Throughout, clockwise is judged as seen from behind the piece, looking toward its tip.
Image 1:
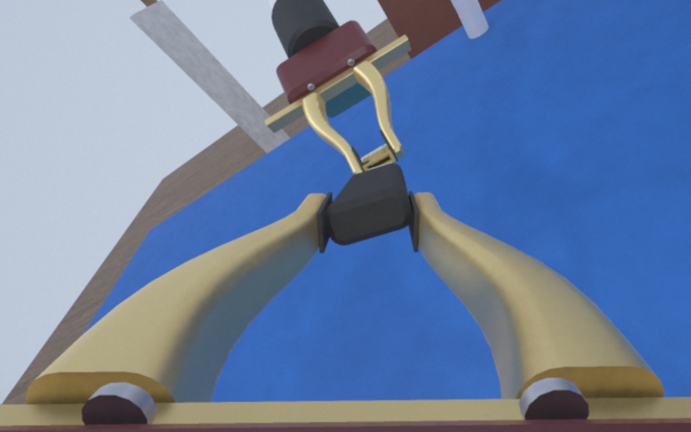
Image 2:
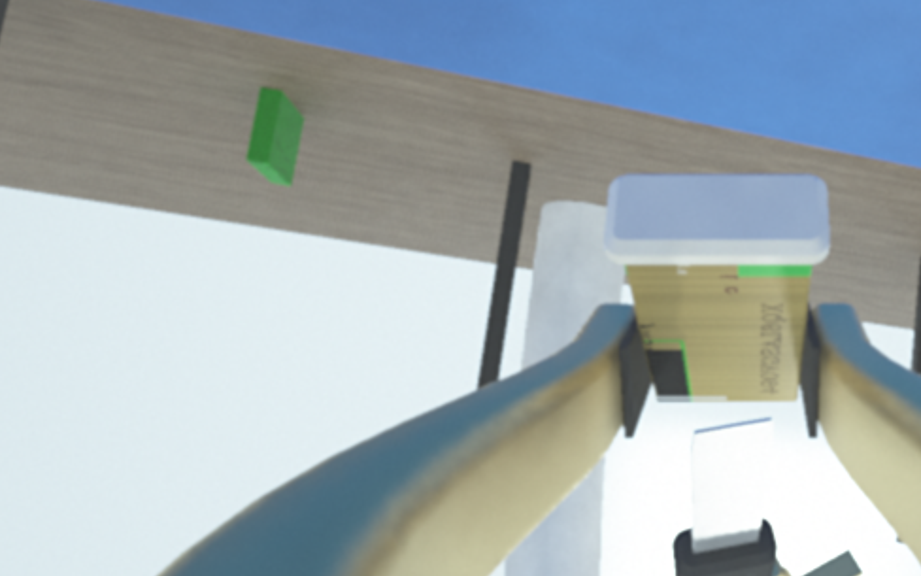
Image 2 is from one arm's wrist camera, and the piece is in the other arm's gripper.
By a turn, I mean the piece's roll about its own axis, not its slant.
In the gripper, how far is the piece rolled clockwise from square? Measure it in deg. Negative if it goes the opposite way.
-17
